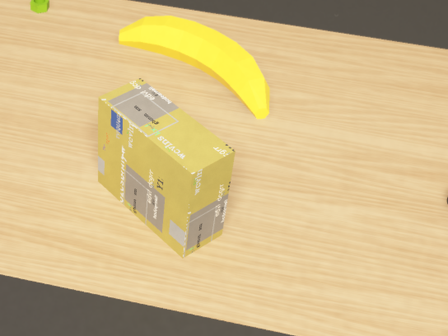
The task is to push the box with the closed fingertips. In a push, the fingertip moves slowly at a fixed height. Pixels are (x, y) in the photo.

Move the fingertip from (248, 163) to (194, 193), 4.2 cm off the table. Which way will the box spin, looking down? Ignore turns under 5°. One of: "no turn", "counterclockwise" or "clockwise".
clockwise
